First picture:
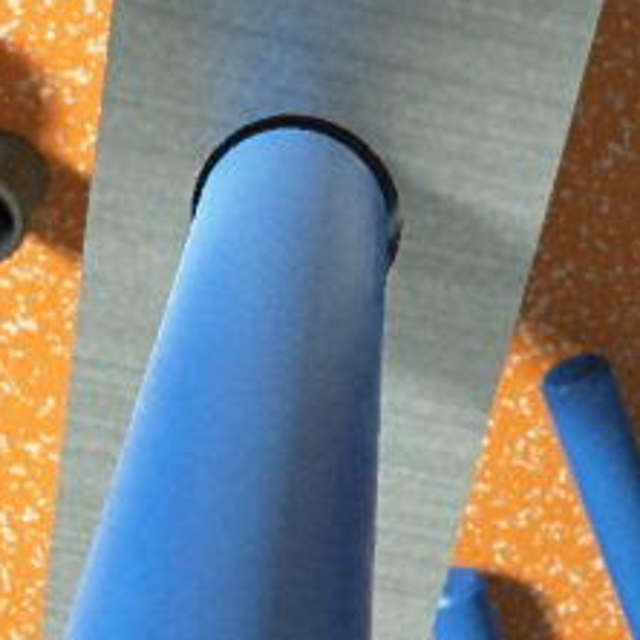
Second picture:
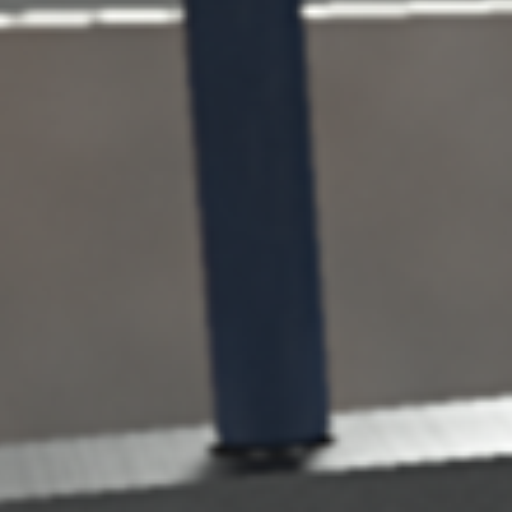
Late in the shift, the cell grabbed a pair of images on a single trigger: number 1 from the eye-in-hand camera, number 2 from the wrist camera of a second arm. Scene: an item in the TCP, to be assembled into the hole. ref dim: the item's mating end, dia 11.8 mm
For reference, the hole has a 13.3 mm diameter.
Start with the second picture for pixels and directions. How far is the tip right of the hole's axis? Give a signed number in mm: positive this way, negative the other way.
0.2
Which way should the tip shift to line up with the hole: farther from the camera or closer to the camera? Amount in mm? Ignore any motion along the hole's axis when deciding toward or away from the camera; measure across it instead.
0.2 mm closer
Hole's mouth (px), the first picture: [296, 221]
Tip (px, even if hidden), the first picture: [294, 218]
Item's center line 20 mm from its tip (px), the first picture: [272, 347]
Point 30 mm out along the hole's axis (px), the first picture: [259, 435]
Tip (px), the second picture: [273, 442]
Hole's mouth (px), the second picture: [271, 444]
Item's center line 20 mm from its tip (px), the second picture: [259, 241]
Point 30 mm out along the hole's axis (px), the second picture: [249, 139]
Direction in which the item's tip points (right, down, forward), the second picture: [0.07, 0.95, 0.31]
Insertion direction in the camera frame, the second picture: [0.07, 0.95, 0.31]
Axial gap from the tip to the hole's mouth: 0.2 mm
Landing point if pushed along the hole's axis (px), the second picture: [274, 443]
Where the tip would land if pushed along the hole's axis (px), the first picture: [294, 217]
